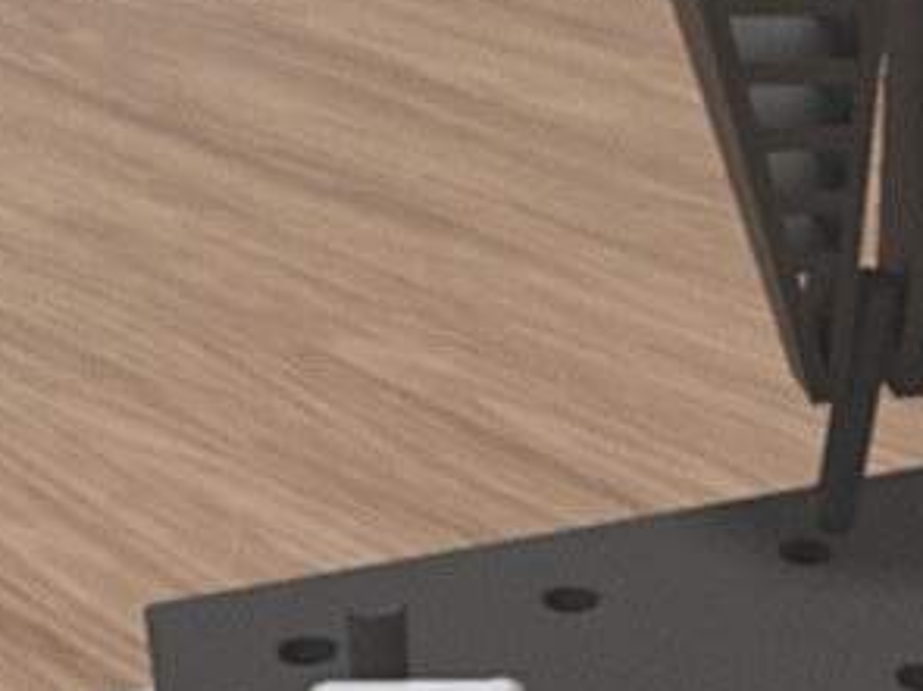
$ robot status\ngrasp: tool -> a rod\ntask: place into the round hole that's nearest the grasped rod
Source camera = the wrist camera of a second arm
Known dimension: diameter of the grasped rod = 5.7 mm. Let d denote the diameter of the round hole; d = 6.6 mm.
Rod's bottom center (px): (831, 531)
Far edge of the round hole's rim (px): (806, 538)
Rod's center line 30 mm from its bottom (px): (870, 313)
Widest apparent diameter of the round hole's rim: 53 px
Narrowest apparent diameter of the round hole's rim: 26 px
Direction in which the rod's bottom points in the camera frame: [-0.17, 0.83, 0.54]
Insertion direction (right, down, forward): [-0.07, 0.86, 0.51]
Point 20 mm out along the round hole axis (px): (814, 405)
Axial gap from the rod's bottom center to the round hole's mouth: 2.4 mm
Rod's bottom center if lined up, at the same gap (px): (806, 534)
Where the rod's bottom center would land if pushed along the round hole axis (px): (830, 547)
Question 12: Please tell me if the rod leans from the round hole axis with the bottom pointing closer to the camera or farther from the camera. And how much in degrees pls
Farther, 2°
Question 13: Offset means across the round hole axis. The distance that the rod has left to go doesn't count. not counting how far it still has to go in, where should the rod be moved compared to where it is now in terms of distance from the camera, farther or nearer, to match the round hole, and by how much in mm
nearer, 1.3 mm
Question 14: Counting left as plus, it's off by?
-3.0 mm
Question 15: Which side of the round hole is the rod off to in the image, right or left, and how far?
Right, 3.0 mm
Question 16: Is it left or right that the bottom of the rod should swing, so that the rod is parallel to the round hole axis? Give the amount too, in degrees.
Right, 6°
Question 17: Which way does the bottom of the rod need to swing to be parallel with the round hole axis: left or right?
Right
